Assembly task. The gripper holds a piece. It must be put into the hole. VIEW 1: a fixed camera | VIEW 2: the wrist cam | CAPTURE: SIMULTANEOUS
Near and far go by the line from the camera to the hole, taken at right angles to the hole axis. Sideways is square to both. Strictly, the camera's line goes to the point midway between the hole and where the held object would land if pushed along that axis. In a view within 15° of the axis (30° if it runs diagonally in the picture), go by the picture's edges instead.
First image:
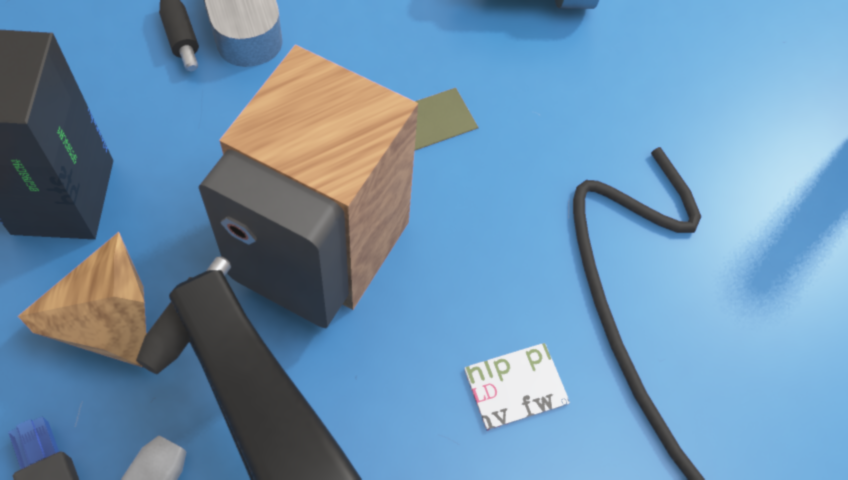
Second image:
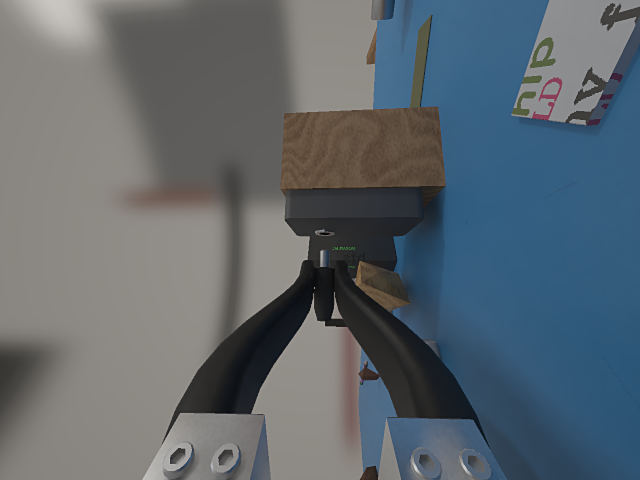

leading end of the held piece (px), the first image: (224, 260)
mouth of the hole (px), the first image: (237, 231)
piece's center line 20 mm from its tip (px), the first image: (186, 312)
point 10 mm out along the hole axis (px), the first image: (219, 256)
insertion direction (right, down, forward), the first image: [0.48, -0.77, 0.42]
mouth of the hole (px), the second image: (325, 233)
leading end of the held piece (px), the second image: (324, 249)
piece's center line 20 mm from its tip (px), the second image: (324, 284)
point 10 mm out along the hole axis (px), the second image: (324, 249)
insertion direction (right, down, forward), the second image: [0.02, -0.98, 0.20]
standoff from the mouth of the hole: 10.3 mm
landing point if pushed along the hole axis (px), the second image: (324, 232)
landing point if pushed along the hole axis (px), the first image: (243, 234)
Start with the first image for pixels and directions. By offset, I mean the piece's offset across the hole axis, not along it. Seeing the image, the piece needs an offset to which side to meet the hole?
The left
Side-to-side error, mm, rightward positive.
2.0 mm
